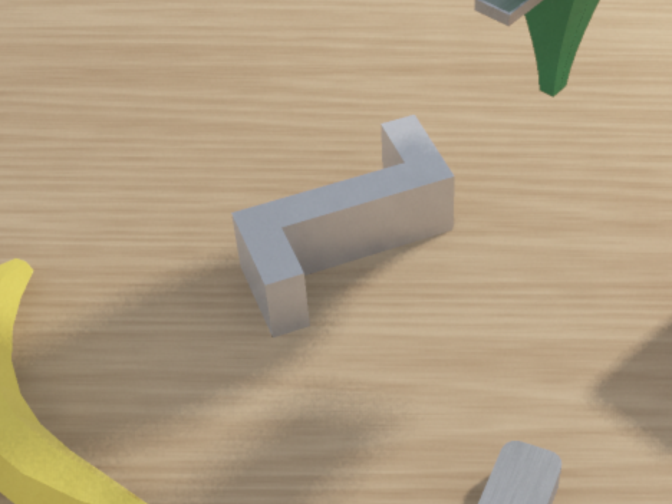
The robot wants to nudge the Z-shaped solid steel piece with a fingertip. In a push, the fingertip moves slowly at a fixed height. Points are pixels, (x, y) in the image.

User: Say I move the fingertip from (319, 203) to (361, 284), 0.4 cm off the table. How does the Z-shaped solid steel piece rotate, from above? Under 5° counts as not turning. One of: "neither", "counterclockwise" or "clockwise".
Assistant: counterclockwise
